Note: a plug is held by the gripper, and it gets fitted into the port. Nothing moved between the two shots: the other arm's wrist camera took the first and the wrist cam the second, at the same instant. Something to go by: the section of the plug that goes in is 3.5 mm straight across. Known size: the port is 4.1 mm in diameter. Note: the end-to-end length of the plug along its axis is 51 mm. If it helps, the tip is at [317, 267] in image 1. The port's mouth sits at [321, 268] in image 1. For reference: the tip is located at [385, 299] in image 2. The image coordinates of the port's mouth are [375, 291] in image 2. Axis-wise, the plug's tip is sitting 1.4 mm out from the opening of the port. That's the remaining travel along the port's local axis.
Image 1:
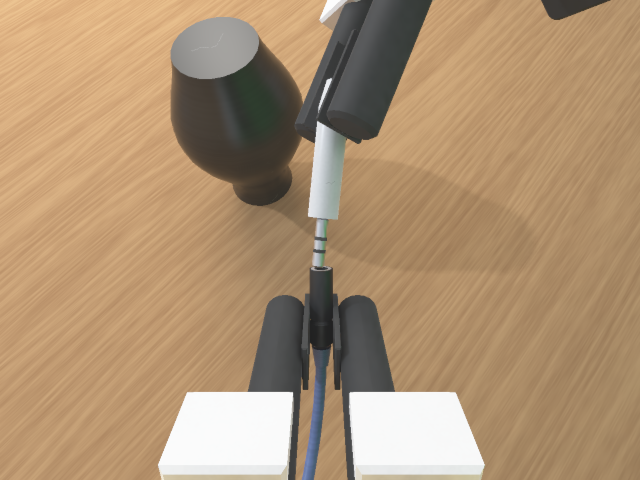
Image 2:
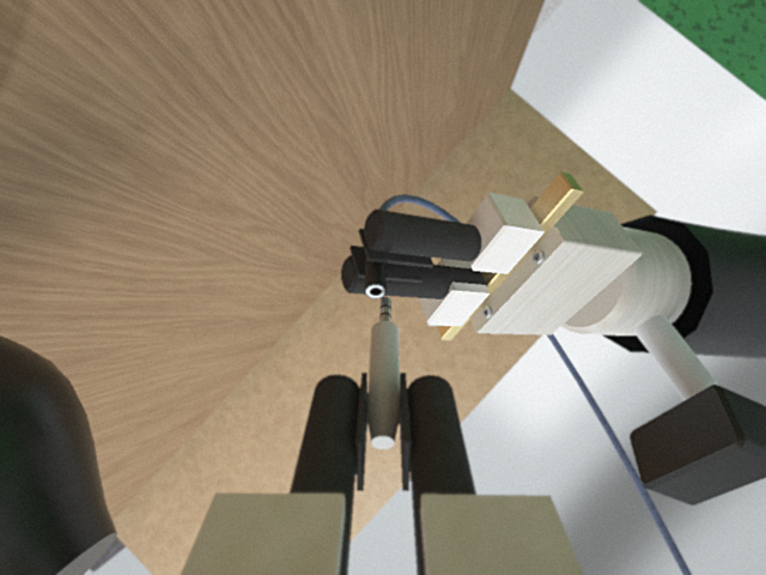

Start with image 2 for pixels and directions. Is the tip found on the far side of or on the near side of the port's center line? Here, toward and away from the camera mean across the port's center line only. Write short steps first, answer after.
Image 2: tip at [385, 299], port at [375, 291]
Image 1: tip at [317, 267], port at [321, 268]
Let g be the gap along the axis, d the offset away from image 2's camera, and s the offset to the right in image 2
s ≈ 3.2 mm
In image 2 it looks 2.6 mm out along the axis: 0.74 g + 0.67 d - 0.01 s = 2.6
In image 1 it looks 0.4 mm out along the axis: 0.97 g - 0.1 d - 0.22 s = 0.4
Solving: g = 1.4 mm, d = 2.4 mm
=> far side
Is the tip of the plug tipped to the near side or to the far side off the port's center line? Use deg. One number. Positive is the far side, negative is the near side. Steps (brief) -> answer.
If it were straight, the plug would be seen about 49° from end-on
It's seen about 41° from end-on
Its back end leans 49 - 41 = 8° to the near side, so its tip points to the far side
=> 8
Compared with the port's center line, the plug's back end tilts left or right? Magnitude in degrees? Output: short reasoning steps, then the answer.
Tip at [385, 299]
50 mm back along its center line: [382, 438]
If it were straight, that would be at [389, 451]
The difference has a component of 6.2 px left
At about 4.11 px/mm, that's 6.2 / 4.11 = 1.5 mm
Its back end leans asin(1.5 / 50) = 2° that way, so its tip points right
=> left, 2°
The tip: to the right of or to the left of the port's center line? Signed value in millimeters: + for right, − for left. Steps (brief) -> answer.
Tip at [385, 299], port at [375, 291]
Gap along the axis ≈ 1.4 mm
Pushed straight in, it lands at [385, 296]
Its miss has a component of 9.8 px right
Scale that way ≈ 3.12 px/mm
Offset = 9.8 / 3.12 = 3.1 mm
=> 3.1
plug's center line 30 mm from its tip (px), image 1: [328, 160]
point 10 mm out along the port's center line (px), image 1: [320, 234]
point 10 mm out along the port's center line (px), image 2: [375, 316]
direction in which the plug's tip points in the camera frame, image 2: [0.02, -0.63, 0.77]
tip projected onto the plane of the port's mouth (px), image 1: [317, 271]
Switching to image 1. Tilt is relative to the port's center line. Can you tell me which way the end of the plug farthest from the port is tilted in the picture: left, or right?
Right
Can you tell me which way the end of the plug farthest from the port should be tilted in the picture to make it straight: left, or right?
Left
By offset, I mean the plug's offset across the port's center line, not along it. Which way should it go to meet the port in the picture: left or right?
Right
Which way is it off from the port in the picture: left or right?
Left
